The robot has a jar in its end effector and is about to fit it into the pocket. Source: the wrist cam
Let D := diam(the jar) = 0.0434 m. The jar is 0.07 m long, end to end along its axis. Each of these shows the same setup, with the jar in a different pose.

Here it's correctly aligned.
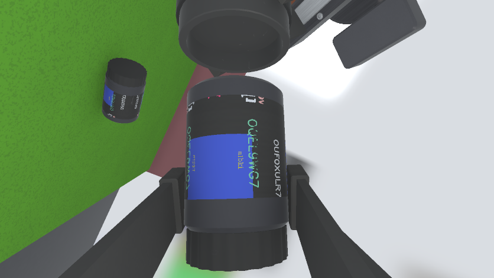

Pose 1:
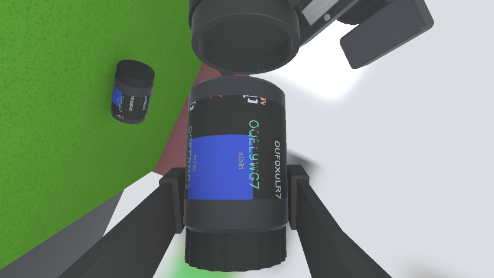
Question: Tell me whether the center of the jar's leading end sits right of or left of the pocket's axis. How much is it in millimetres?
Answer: 4 mm left
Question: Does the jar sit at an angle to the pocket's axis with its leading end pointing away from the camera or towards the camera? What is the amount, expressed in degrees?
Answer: 1° towards
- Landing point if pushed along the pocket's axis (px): (237,47)
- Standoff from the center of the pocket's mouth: 24 mm

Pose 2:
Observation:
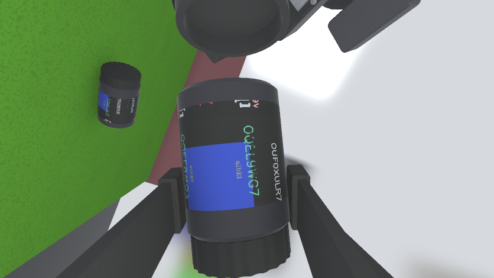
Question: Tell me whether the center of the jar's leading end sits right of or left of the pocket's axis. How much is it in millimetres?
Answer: 5 mm left
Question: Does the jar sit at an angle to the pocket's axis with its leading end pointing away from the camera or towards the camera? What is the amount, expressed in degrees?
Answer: 9° towards
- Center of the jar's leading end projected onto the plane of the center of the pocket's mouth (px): (222,26)
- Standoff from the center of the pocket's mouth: 33 mm

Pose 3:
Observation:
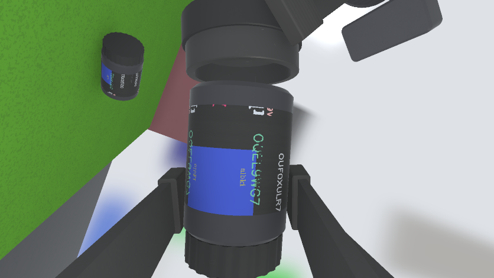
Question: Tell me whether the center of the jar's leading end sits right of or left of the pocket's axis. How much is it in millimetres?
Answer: 0 mm
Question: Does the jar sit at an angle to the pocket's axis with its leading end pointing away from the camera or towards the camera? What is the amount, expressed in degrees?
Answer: 1° towards
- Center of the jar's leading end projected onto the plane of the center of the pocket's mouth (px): (242,68)
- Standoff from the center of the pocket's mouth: 10 mm

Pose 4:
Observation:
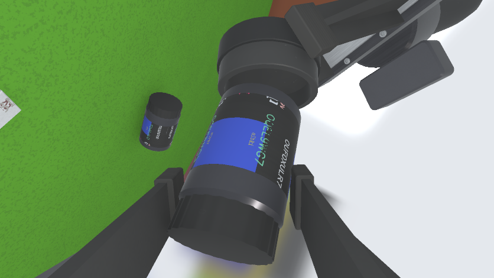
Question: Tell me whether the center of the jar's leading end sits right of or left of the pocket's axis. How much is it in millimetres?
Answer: 3 mm left
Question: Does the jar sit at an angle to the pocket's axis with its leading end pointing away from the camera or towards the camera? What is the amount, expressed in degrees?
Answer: 18° away
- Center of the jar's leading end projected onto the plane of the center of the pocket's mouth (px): (261,97)
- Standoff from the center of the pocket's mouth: 9 mm

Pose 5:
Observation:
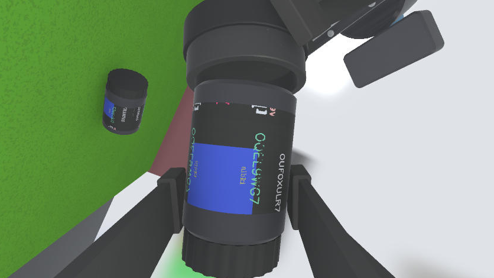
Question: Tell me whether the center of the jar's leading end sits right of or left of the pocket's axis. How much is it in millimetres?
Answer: 0 mm
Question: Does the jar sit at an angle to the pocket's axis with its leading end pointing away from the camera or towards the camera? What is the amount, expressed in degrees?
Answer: 10° towards
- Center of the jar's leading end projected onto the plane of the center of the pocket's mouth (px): (246,82)
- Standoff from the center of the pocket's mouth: 4 mm

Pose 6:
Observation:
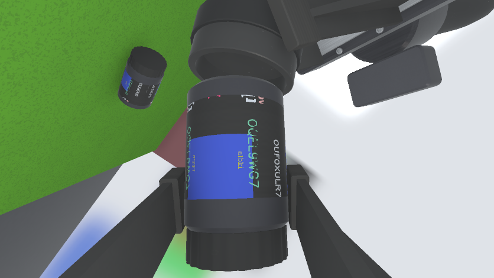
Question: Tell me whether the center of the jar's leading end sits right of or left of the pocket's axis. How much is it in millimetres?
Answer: 1 mm left
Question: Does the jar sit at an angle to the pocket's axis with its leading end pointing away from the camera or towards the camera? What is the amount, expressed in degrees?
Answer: 2° away
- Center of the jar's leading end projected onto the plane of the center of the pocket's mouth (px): (240,72)
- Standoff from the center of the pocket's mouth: 11 mm

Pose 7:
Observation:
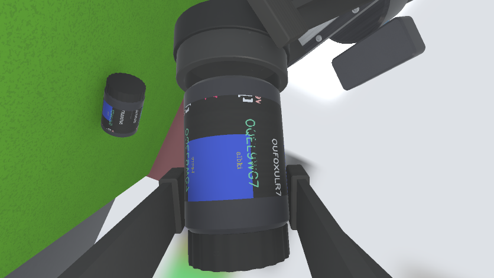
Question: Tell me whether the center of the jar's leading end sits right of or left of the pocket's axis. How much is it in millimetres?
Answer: 0 mm
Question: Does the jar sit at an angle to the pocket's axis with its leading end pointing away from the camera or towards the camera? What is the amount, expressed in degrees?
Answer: 0°
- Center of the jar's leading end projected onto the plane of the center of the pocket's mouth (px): (232,82)
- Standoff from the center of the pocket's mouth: 6 mm
